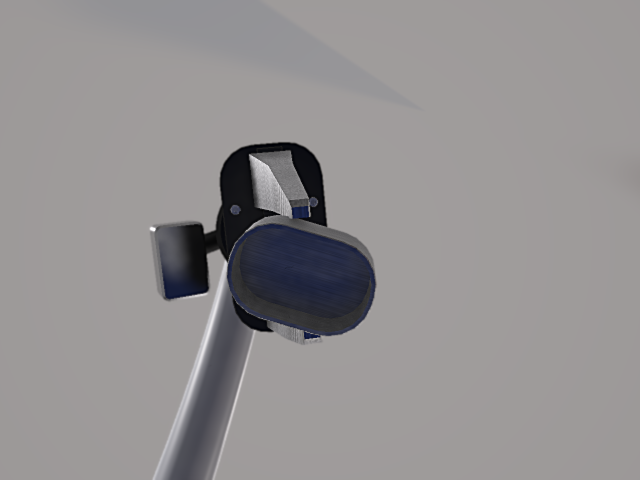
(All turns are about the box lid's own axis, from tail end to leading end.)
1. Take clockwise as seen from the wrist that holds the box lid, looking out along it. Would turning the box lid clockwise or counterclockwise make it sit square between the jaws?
clockwise
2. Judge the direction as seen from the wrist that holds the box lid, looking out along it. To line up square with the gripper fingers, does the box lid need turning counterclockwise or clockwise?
clockwise
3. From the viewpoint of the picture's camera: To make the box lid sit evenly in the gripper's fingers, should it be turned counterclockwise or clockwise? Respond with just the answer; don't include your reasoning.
counterclockwise
